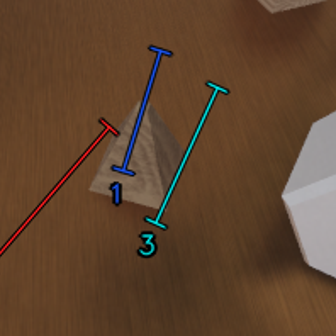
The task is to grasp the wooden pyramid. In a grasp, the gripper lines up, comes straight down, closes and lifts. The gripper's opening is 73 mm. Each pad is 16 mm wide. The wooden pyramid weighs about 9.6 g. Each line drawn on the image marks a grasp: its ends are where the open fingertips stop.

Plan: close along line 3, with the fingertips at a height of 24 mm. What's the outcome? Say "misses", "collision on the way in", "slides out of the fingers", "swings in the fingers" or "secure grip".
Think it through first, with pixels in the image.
Open fingertips: (155, 223) and (217, 87)
Way in: clear.
Between the pads: nothing. They close 4 mm to the side of it.
Answer: misses
